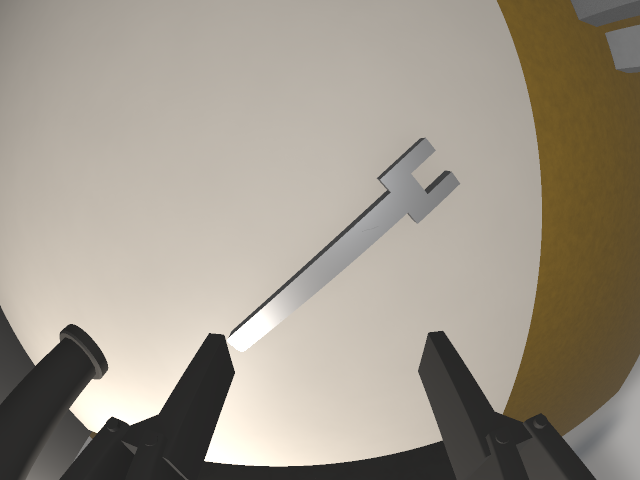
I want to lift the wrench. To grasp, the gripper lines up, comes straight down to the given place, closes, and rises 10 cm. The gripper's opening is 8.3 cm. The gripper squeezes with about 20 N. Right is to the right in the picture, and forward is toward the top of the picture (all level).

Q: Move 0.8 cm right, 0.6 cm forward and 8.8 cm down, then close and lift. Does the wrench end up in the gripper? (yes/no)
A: no

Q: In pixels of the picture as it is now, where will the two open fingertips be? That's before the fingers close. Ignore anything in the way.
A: [277, 263] and [394, 261]

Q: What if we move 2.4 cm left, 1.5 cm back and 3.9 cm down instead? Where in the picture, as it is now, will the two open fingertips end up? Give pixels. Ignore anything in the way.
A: [216, 325] and [357, 328]

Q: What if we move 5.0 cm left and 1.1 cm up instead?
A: [129, 352] and [303, 376]

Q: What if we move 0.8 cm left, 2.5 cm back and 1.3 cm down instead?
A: [232, 371] and [390, 372]

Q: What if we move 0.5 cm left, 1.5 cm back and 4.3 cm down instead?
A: [247, 325] and [387, 324]
